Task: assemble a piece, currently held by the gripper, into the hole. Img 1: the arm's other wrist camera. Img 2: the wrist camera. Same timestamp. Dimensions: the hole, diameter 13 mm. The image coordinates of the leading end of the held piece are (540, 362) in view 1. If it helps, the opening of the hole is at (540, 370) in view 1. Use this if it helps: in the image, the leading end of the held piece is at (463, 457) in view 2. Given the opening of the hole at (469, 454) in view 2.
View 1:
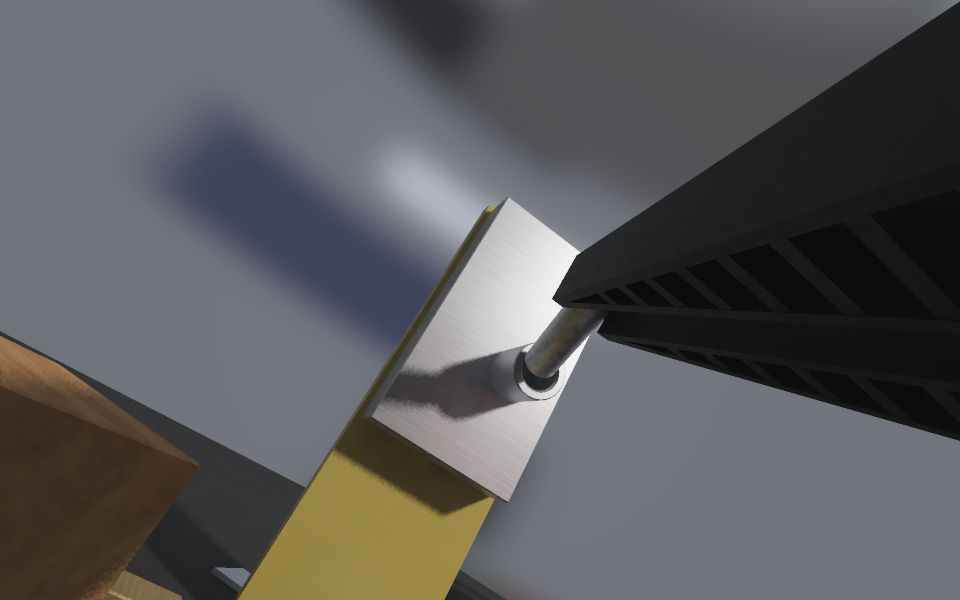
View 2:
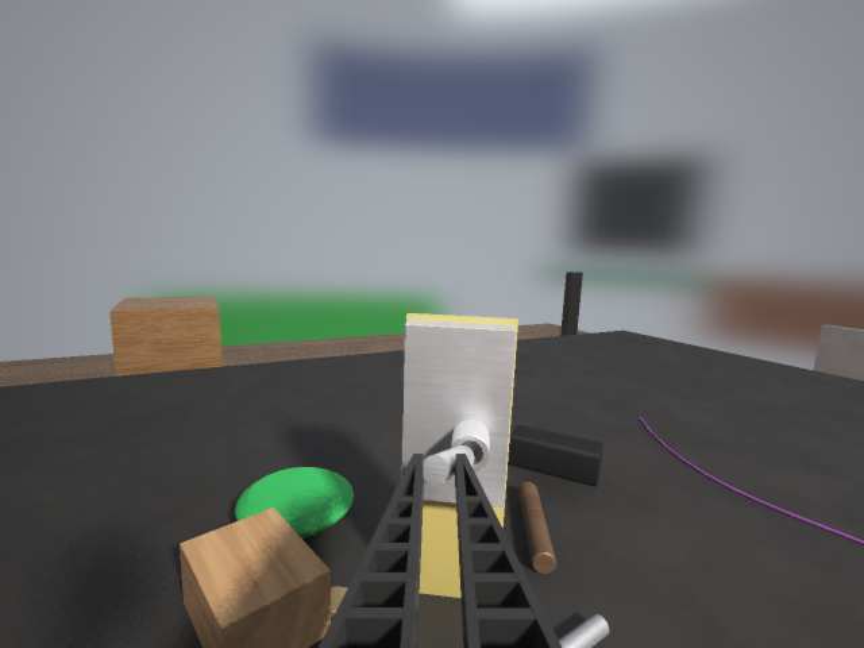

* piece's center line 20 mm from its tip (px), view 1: (568, 330)
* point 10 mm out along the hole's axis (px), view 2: (469, 463)
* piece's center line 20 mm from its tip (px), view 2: (452, 462)
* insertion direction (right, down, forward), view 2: [0.11, -0.17, 0.98]
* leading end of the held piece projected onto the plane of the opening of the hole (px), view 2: (463, 452)
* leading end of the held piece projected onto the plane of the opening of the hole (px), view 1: (533, 364)
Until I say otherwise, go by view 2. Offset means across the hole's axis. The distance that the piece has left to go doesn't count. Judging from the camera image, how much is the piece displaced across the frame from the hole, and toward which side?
3 mm toward the left
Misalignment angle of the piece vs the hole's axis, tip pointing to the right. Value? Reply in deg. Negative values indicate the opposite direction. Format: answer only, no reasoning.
+13
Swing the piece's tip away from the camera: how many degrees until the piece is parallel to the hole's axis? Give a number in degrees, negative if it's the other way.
-20
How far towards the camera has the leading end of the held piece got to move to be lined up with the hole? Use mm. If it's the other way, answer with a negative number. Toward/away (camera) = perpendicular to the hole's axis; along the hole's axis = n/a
-1
